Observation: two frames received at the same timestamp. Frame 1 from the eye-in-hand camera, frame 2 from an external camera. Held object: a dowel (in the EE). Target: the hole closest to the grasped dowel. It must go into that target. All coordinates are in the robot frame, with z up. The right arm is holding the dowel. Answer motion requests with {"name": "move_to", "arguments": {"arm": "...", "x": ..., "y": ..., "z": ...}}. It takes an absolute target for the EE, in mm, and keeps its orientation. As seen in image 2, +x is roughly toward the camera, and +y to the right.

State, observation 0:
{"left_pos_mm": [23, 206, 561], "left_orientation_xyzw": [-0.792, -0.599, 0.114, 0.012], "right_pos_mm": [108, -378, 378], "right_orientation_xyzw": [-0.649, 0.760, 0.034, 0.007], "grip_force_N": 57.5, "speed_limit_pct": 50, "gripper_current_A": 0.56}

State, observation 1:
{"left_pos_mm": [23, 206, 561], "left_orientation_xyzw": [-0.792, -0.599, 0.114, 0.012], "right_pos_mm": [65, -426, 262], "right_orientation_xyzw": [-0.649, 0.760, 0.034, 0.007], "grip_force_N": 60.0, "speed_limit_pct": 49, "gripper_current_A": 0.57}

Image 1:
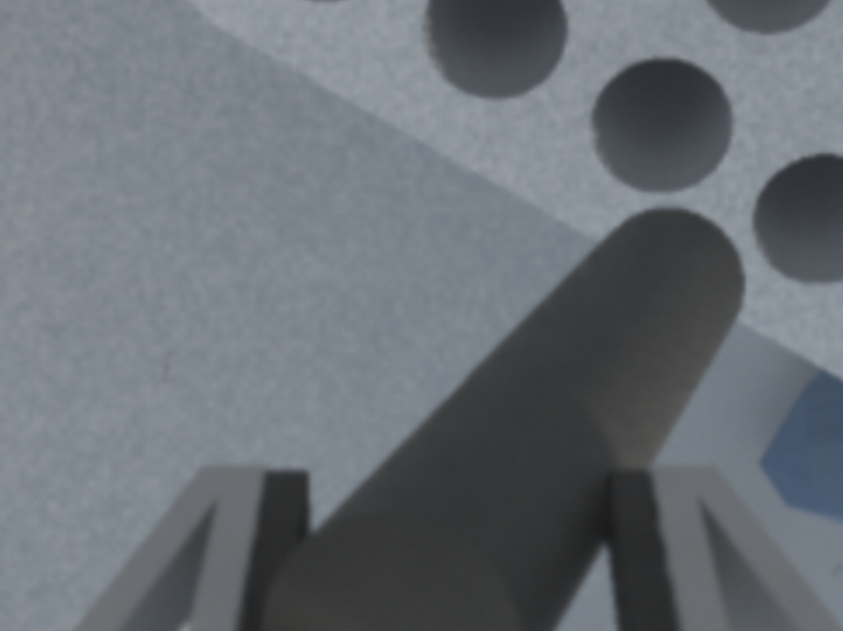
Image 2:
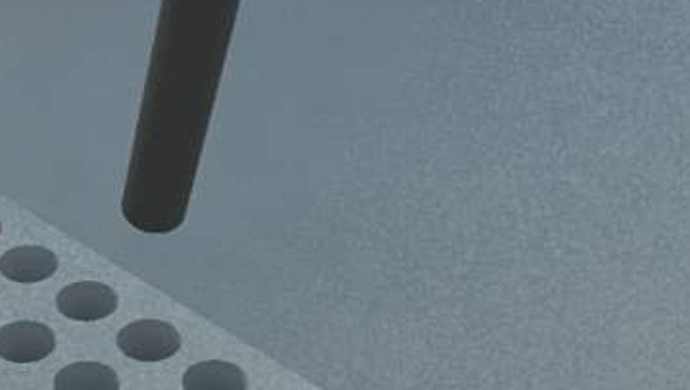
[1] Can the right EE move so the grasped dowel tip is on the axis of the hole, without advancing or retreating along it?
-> {"name": "move_to", "arguments": {"arm": "right", "x": 66, "y": -426, "z": 262}}
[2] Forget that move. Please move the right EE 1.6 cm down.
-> {"name": "move_to", "arguments": {"arm": "right", "x": 65, "y": -426, "z": 246}}
